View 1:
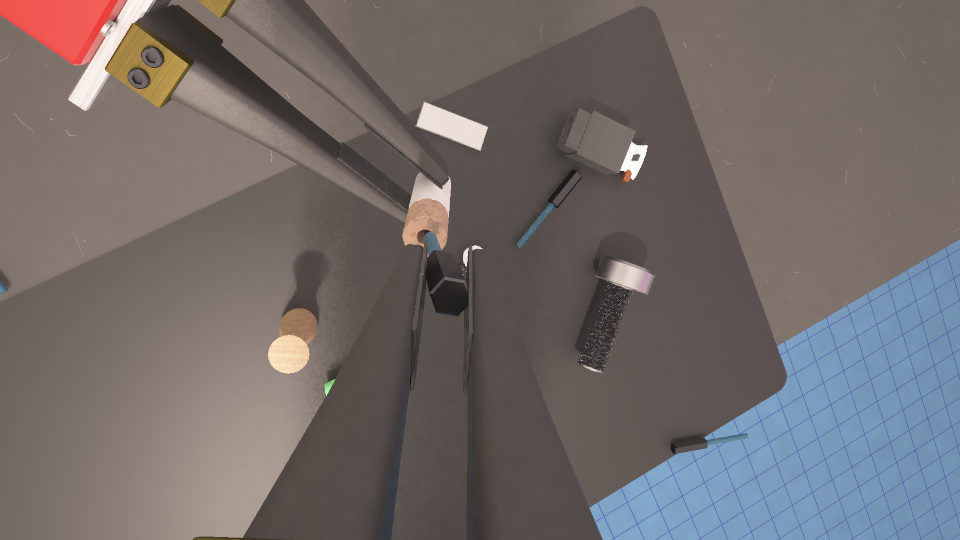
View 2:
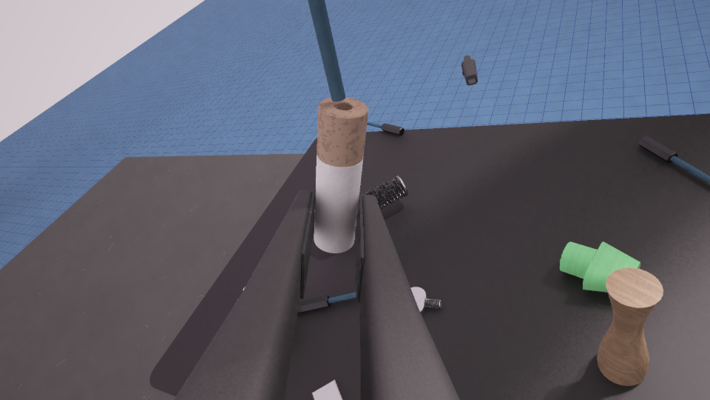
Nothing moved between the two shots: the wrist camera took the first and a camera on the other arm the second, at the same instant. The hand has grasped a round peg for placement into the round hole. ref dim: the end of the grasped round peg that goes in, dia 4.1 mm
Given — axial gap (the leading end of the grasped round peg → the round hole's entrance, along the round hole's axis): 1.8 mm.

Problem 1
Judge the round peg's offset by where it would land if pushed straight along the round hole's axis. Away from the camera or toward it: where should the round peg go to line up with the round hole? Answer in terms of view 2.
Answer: Toward it
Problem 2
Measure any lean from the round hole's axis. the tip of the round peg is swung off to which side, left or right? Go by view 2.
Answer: right
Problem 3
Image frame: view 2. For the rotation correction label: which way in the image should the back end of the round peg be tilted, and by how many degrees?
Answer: Right, 15.3°
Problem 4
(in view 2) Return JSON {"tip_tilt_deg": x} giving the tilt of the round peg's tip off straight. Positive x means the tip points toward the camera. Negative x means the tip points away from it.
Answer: {"tip_tilt_deg": -4.0}
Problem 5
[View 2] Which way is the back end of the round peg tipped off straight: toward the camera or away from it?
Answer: The back end is tipped toward the camera.
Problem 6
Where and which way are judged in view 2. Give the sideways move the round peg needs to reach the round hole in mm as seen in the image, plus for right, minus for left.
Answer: +2 mm
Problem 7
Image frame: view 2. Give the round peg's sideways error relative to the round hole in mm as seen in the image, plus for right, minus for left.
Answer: -2 mm
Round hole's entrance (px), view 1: [424, 237]
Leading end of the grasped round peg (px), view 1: [430, 238]
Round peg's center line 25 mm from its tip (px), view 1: [436, 255]
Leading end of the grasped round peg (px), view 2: [338, 98]
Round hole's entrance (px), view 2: [343, 106]
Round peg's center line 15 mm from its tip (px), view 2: [326, 46]
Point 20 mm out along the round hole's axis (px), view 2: [348, 32]
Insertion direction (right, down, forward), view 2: [-0.08, 0.80, 0.59]
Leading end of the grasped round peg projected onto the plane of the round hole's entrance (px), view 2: [338, 104]
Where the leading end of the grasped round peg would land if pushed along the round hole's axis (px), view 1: [430, 236]
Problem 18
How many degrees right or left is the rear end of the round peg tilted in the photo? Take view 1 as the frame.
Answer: 5.1° right.
